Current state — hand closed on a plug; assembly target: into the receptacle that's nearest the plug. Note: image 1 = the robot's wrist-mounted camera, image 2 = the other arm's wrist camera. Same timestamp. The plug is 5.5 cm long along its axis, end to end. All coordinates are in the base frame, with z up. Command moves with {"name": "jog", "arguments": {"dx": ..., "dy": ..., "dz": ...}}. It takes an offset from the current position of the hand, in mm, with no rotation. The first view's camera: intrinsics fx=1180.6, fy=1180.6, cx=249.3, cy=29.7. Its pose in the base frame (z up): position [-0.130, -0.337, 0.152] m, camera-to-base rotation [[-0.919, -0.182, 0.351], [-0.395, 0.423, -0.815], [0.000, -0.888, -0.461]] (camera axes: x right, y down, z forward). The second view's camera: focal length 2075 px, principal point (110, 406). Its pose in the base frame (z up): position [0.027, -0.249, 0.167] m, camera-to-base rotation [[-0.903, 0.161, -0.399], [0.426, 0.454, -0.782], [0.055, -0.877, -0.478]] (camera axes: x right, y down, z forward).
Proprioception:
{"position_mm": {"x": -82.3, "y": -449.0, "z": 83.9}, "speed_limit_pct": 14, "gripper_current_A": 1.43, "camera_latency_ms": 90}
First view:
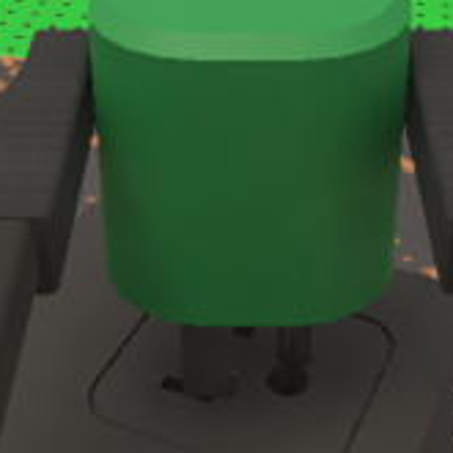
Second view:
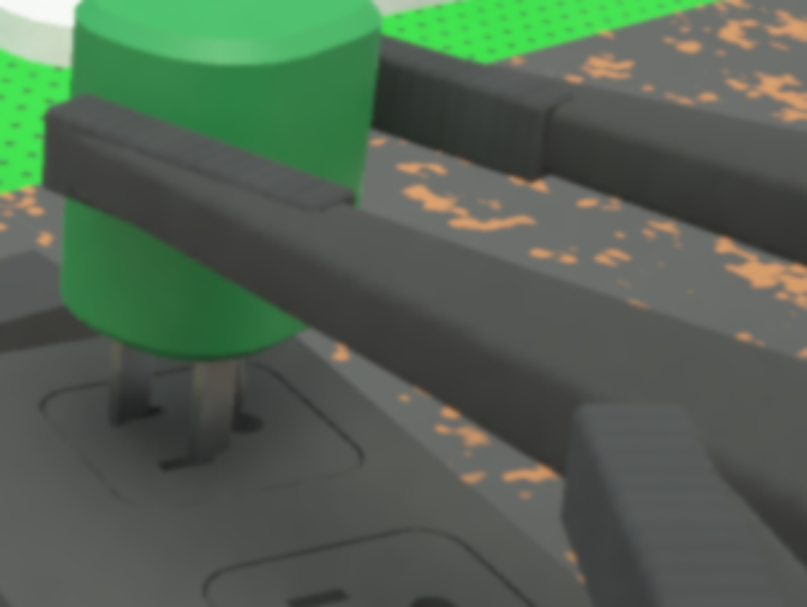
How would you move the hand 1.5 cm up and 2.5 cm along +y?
{"name": "jog", "arguments": {"dx": 0.0, "dy": 25.0, "dz": 15.0}}
